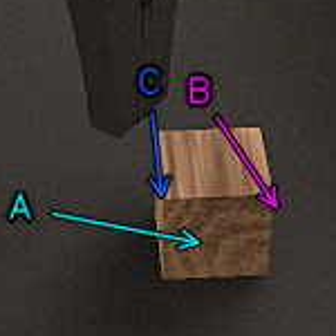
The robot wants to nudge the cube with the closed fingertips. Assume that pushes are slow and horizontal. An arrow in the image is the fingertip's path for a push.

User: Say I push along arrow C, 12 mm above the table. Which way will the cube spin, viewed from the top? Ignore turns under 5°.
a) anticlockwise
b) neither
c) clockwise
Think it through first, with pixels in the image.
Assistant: The push goes from (152, 112) to (161, 195).
In the image, it goes mostly down.
The center of mass is at (211, 203). Projected to the push's height, it's at (211, 197).
The push's line passes left of the center of mass.
Pushing down, left of the center of mass, turns it counterclockwise.
Answer: a
